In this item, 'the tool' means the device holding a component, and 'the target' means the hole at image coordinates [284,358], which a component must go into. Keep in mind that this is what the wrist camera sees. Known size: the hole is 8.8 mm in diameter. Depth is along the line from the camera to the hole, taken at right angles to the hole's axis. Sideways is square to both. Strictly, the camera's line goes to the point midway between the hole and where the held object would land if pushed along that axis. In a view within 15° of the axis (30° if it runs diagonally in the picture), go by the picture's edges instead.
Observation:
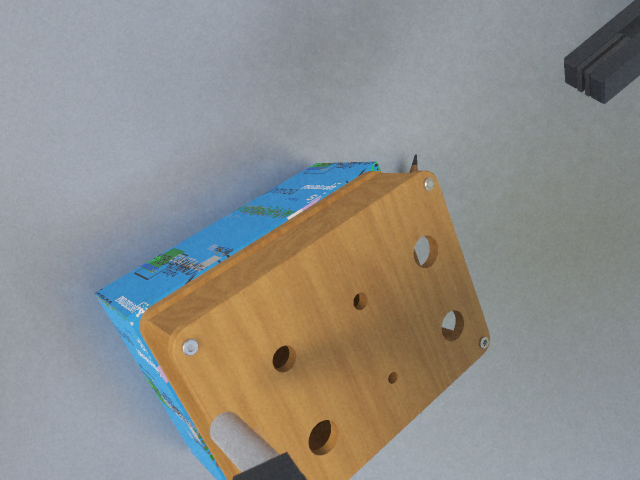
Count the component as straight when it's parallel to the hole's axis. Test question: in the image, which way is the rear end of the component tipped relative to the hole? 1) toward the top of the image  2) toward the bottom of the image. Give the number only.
2

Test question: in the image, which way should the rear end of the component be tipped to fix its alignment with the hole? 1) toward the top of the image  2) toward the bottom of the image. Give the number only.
1

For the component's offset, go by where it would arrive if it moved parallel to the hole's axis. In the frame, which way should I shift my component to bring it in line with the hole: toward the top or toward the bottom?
top

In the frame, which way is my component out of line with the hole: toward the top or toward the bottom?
bottom

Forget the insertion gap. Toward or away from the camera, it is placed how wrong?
Too much toward the camera

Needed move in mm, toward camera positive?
-21 mm

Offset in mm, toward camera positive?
21 mm
